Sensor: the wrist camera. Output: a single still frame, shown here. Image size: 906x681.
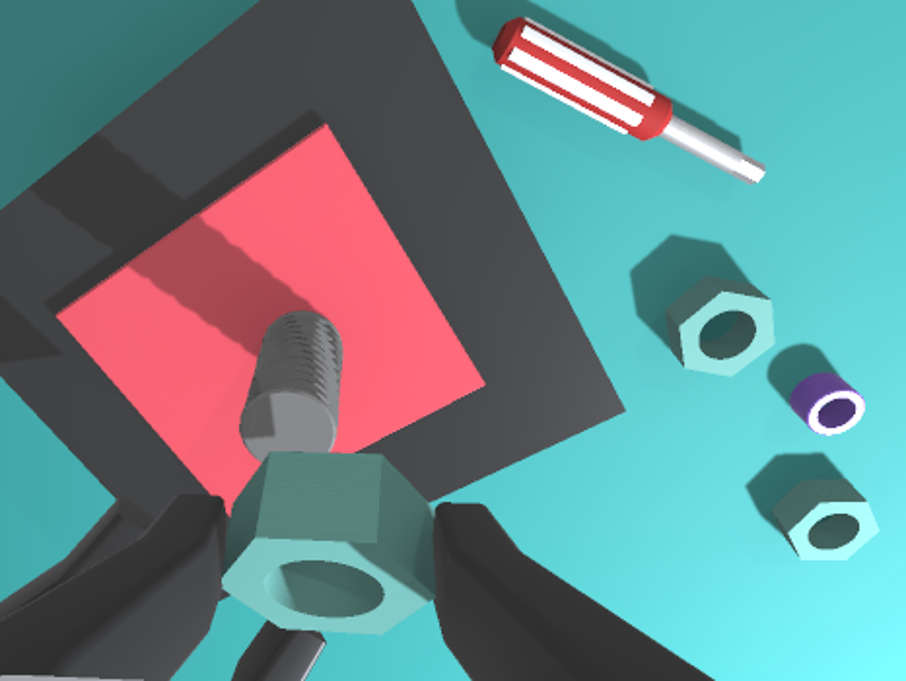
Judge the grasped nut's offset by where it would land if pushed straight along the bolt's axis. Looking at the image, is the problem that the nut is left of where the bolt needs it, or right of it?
It's right of it.

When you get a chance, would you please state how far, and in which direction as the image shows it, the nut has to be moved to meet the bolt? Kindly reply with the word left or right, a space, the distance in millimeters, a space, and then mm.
left 10.2 mm

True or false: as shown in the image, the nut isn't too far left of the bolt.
True

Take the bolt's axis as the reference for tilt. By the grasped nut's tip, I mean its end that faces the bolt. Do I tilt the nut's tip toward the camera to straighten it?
No.

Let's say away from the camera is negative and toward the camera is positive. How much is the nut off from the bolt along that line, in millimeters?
-3.1 mm
